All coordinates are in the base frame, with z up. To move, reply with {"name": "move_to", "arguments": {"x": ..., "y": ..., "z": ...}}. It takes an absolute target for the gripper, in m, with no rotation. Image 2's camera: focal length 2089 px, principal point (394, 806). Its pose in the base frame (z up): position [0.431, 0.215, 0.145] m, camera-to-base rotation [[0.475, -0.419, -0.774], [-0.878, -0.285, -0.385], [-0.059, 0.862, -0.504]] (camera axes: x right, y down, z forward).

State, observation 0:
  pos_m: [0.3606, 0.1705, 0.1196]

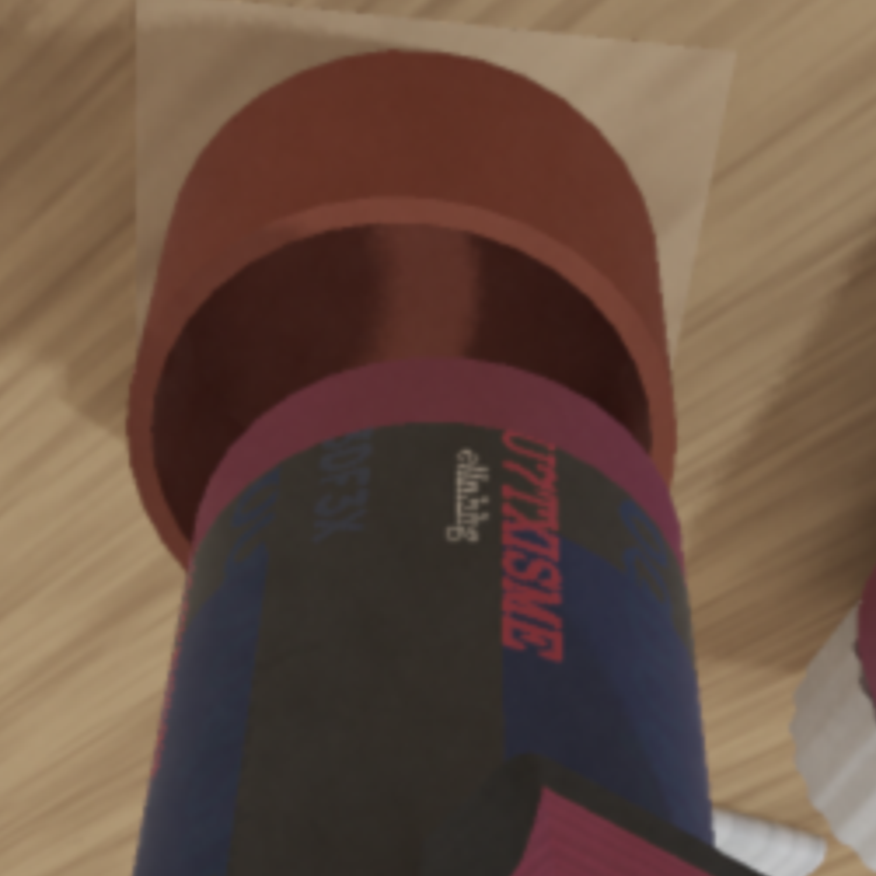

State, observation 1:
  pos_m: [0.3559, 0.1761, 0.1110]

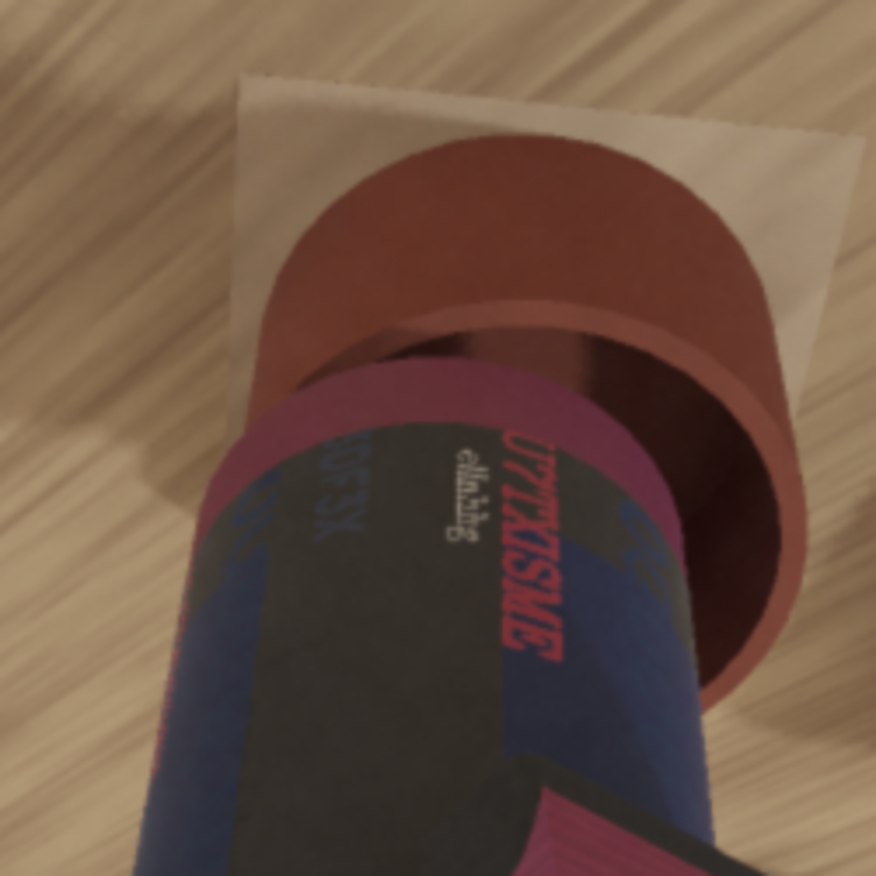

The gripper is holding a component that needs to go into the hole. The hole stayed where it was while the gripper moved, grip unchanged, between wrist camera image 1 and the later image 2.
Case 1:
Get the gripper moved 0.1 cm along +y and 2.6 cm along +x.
{"name": "move_to", "arguments": {"x": 0.3819, "y": 0.1771, "z": 0.1110}}
